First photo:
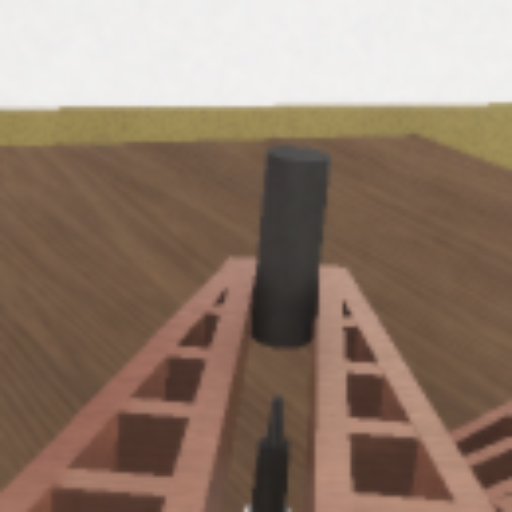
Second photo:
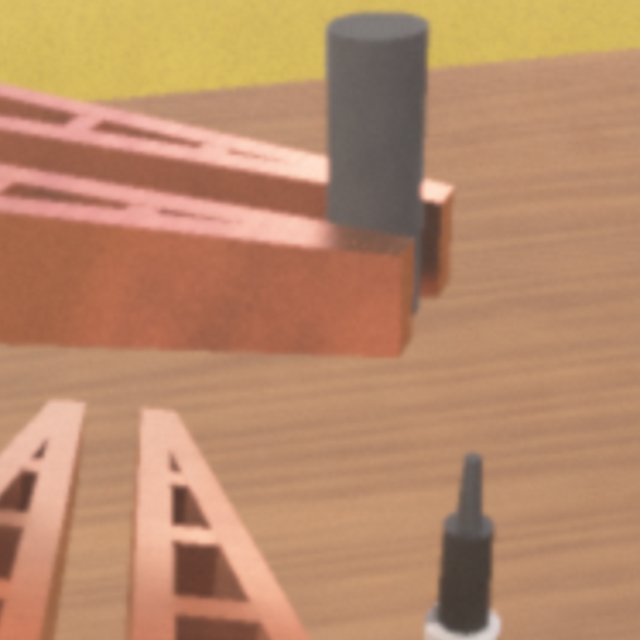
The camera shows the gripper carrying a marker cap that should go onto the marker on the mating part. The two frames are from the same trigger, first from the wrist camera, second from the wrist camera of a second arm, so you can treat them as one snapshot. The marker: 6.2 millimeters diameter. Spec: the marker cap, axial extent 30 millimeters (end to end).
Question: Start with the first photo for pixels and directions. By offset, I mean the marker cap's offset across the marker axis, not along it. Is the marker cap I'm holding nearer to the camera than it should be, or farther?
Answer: It's nearer than it should be.
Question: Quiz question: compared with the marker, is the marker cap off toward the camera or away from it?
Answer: Toward it
